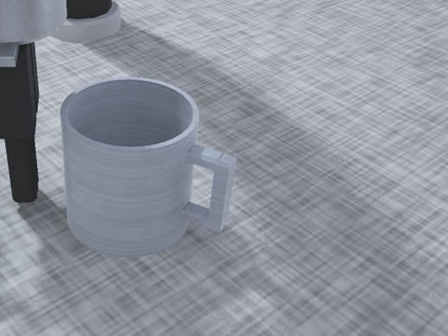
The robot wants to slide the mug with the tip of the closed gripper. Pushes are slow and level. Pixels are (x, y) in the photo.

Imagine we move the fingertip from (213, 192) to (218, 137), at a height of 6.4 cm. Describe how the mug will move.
It slides, and turns counterclockwise by about 45° (seen from above).
